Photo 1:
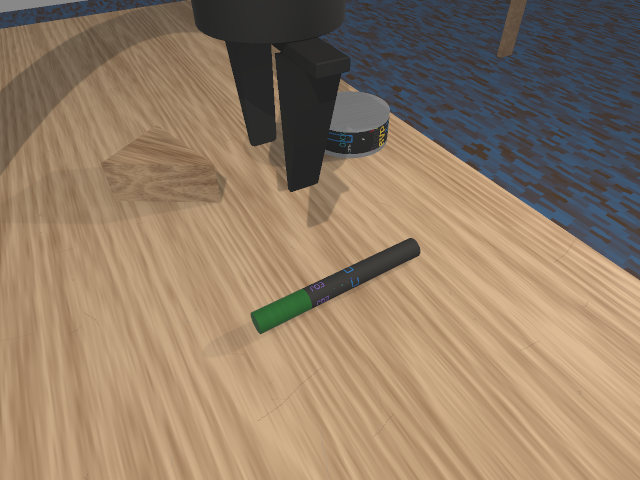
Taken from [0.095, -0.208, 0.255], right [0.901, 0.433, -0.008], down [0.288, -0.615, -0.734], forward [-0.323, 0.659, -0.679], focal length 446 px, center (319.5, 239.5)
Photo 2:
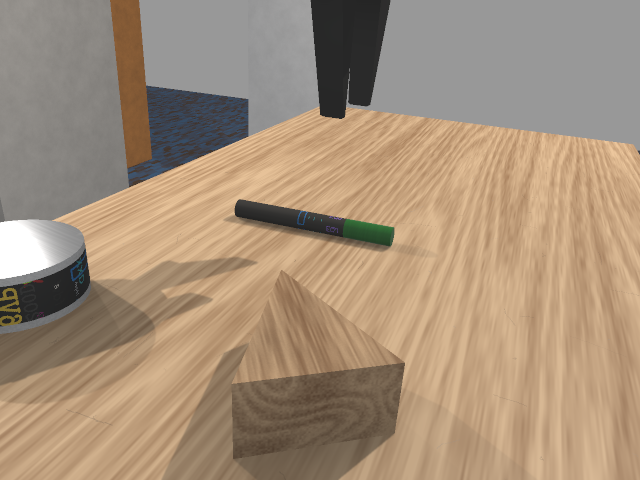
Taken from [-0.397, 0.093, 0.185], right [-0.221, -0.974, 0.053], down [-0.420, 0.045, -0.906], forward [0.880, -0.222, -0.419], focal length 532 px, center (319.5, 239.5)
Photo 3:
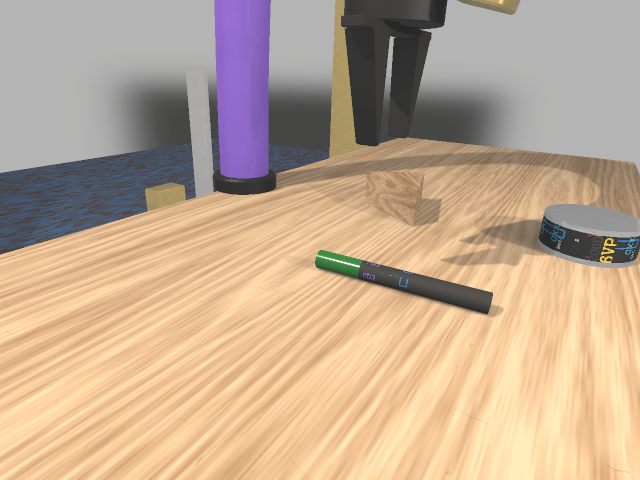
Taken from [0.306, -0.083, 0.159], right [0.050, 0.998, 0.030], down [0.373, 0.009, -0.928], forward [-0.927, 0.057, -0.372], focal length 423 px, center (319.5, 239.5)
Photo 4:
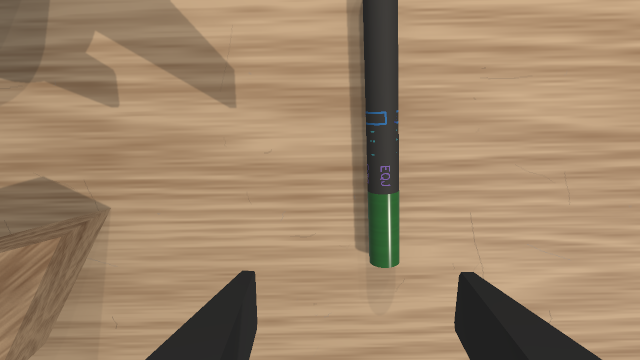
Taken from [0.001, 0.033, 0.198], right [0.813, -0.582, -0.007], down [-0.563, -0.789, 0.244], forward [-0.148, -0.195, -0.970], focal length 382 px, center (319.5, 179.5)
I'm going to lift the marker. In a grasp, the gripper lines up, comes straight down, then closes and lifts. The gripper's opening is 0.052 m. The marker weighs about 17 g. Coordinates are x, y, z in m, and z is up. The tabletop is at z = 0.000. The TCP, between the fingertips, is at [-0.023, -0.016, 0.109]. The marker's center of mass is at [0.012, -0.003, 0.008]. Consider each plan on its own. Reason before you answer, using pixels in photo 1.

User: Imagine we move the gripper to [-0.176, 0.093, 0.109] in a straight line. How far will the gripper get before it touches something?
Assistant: Path of the gripper's tip: [282, 163] to [189, 59]
Height above the table: 0.109 m to 0.109 m
Nothing is in the way.
Answer: All the way

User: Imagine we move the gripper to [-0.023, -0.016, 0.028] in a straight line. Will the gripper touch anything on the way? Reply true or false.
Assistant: Path of the gripper's tip: [282, 163] to [289, 260]
Height above the table: 0.109 m to 0.028 m
Nothing is in the way.
Answer: false

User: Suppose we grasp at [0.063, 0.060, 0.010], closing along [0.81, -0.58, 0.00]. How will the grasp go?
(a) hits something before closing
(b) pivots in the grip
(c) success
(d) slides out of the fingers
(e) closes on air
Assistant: Open fingertips: [412, 228] and [454, 268]
Their height above the table: 0.010 m
Way in: clear.
Between the pads: nothing. They close 0.003 m to the side of it.
Answer: e

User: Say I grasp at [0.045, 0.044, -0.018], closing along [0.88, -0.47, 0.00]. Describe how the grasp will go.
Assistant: Open fingertips: [379, 259] and [423, 296]
Their height above the table: -0.018 m
Way in: a finger hits the table at [432, 277].
Answer: A finger hits the table on the way in.

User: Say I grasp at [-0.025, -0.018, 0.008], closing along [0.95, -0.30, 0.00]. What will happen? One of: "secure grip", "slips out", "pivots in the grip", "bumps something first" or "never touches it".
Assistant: Open fingertips: [264, 262] and [312, 297]
Their height above the table: 0.008 m
Way in: a finger hits the marker at [319, 285].
Answer: bumps something first
